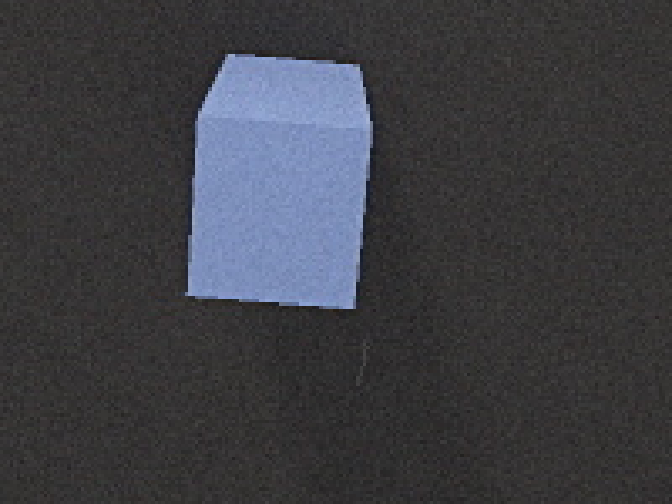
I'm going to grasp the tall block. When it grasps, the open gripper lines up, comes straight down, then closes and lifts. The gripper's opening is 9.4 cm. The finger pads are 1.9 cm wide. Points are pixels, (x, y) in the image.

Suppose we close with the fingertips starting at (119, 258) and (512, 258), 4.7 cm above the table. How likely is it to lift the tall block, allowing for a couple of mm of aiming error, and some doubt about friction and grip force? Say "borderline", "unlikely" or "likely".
borderline
